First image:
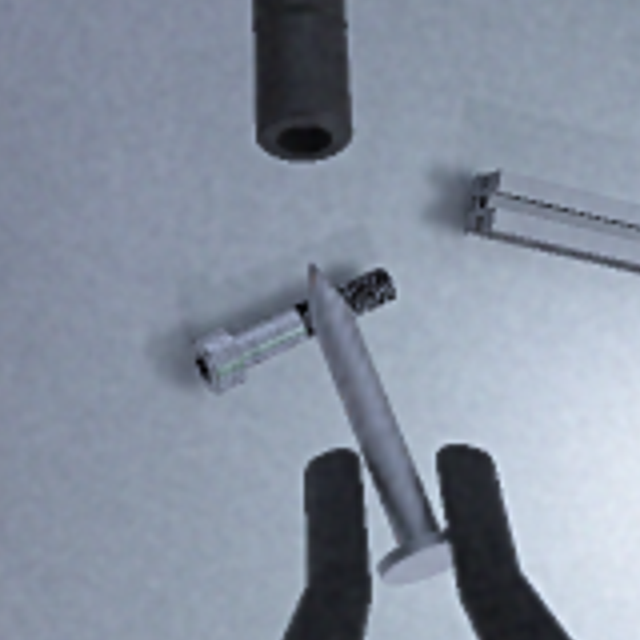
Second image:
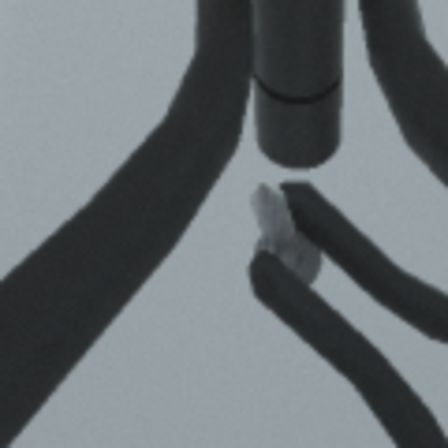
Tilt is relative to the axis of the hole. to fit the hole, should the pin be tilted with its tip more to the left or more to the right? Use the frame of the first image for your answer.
right
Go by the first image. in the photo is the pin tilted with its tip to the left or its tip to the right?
left
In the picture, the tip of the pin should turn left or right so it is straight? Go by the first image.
right
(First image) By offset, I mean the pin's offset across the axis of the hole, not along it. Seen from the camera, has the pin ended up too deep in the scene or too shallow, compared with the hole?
Too deep
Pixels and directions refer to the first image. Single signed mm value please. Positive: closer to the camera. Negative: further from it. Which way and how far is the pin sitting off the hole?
-3.7
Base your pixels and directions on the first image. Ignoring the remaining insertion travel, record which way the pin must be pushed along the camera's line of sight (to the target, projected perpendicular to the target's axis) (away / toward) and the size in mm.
Toward, 3.7 mm
